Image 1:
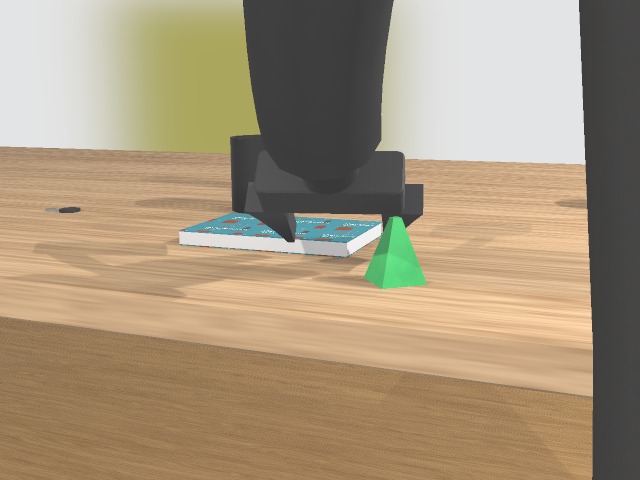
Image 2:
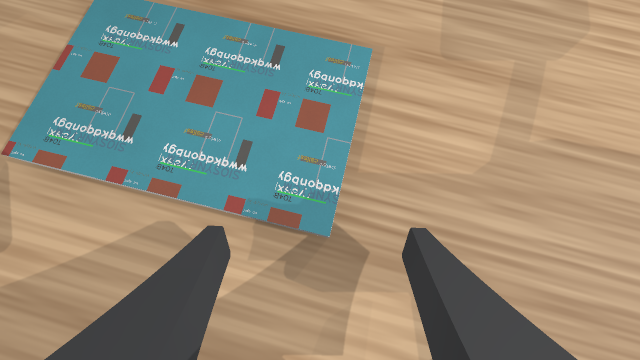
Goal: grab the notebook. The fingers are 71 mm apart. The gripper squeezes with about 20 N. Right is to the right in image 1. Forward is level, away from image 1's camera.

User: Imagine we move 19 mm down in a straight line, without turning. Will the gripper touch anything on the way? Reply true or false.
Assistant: true
